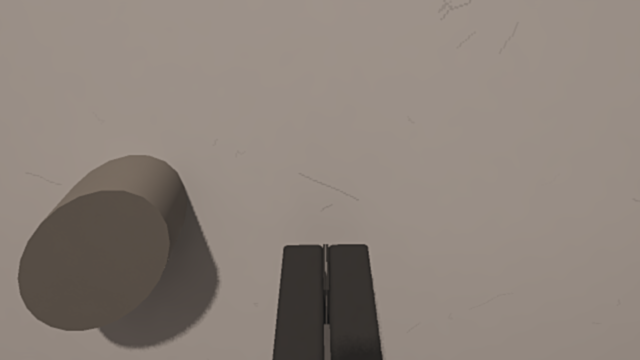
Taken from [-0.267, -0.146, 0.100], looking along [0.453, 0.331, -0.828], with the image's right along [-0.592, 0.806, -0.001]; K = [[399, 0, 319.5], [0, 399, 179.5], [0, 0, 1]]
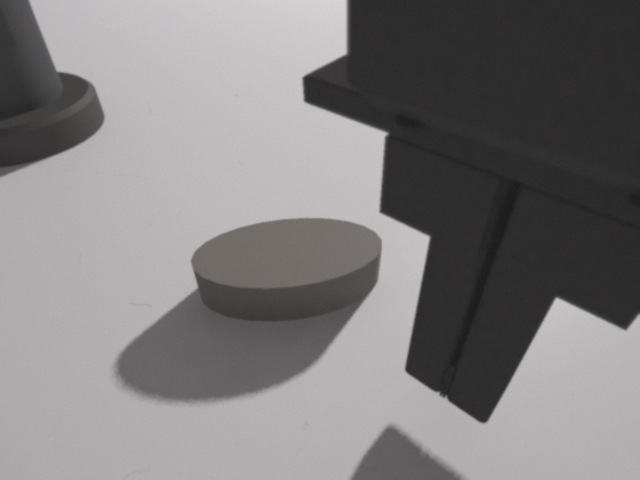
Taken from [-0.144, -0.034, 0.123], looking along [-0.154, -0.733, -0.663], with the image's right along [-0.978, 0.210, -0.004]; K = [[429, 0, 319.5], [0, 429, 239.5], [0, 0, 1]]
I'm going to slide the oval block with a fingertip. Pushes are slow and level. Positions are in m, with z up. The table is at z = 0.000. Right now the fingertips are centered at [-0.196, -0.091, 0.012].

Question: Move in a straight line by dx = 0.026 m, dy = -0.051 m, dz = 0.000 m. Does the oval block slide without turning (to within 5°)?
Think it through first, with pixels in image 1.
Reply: The push goes from [325, 262] to [134, 239].
In image 1, it goes mostly left.
The center of mass is at [104, 249]. Projected to the push's height, it's at [99, 256].
The push's line passes above the center of mass.
Pushing left, above the center of mass, turns it counterclockwise.
Answer: No.

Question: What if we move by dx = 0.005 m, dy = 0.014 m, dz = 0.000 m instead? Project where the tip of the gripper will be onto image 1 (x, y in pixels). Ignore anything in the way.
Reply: [350, 288]

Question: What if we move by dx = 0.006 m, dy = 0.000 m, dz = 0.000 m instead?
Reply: [314, 272]
